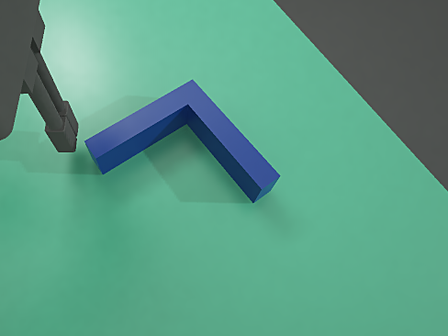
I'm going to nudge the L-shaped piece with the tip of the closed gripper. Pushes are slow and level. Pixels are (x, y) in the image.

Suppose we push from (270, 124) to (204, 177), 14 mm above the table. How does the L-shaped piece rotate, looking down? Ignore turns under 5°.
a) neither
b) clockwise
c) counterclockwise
b

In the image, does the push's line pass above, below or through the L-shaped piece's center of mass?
Below it

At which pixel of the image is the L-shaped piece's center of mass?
(185, 136)
